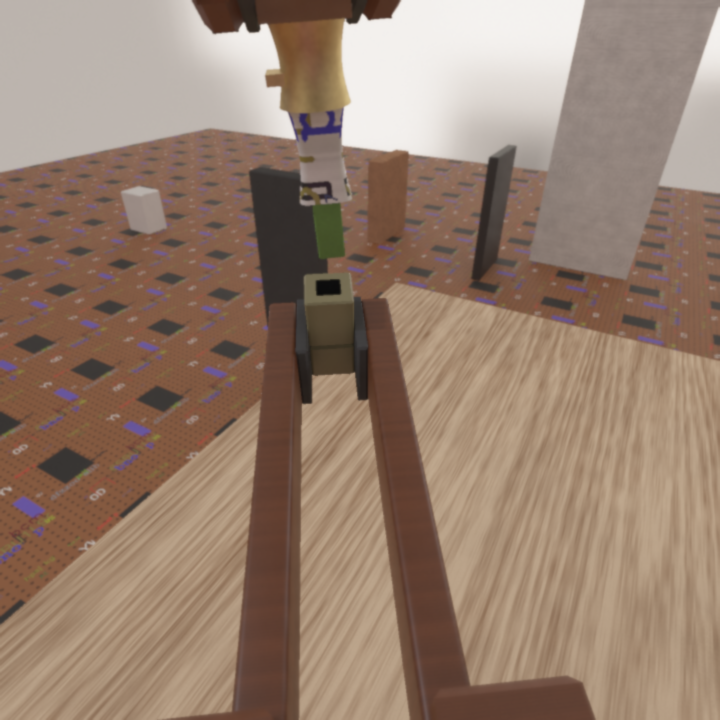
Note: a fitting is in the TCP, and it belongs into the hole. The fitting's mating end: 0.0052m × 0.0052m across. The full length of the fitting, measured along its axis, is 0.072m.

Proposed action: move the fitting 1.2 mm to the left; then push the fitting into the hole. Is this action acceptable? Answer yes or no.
No. Tilt the fitting's tail end 3° to the right and 7° toward the viewer, pivoting on its tip. Then make that move, and push it straight in.
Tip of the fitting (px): [332, 251]
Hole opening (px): [328, 287]
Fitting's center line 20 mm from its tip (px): [320, 148]
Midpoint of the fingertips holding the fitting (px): [305, 12]
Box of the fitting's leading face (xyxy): [318, 244, 345, 259]
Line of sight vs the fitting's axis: 62°
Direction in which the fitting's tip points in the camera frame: [0.05, 0.75, 0.66]
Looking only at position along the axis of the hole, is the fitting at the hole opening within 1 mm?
No
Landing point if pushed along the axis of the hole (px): [333, 287]
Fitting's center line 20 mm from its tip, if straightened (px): [327, 153]
